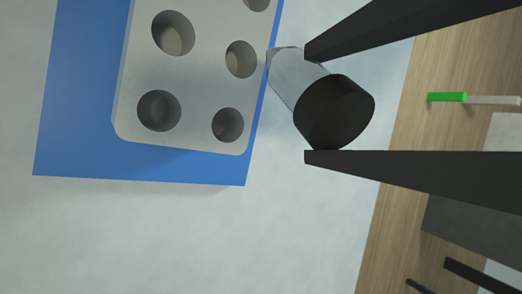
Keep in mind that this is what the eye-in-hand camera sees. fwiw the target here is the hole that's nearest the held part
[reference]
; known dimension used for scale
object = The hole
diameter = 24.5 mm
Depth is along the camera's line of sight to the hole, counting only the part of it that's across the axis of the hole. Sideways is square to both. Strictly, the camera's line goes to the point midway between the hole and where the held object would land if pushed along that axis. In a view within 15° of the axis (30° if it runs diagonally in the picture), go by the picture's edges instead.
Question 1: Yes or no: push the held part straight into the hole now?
No. Tilt the held part's rear end 27 degrees toward the top of the picture and 15 degrees further from the camera, pivoting on its tip. Then slide it straight in.

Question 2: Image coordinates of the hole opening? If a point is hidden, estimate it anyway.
(241, 59)

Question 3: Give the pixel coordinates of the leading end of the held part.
(270, 52)

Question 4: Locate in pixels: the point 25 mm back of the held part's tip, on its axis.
(291, 73)

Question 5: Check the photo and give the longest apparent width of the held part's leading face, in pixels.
11 px

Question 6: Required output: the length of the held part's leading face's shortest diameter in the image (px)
9 px

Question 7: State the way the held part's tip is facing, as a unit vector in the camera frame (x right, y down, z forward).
[-0.38, -0.66, 0.65]

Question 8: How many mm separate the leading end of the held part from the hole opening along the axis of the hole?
34.0 mm

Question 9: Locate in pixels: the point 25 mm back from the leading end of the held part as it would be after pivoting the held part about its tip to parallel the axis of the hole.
(300, 45)

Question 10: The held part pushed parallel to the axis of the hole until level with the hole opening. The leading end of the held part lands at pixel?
(241, 59)

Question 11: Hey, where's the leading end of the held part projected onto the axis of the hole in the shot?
(270, 52)

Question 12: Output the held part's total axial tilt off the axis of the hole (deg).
31 degrees
